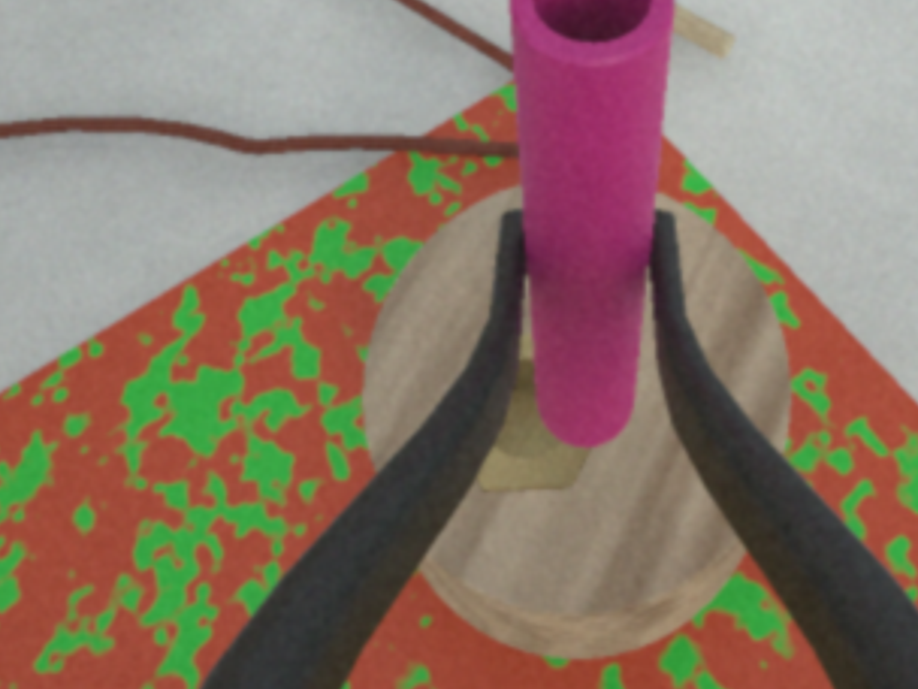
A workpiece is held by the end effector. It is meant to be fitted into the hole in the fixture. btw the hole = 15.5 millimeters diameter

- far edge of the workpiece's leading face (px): (581, 346)
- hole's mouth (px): (527, 406)
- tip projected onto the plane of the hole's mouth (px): (585, 435)
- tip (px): (585, 395)
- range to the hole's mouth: 19.1 cm
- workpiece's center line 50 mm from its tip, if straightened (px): (584, 229)
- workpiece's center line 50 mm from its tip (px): (588, 227)
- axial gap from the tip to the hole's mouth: 16.9 mm
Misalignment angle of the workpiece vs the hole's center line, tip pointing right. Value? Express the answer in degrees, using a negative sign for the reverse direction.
0
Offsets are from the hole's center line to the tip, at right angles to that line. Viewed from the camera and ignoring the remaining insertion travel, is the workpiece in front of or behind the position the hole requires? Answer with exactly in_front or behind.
in_front
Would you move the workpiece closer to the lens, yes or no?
No
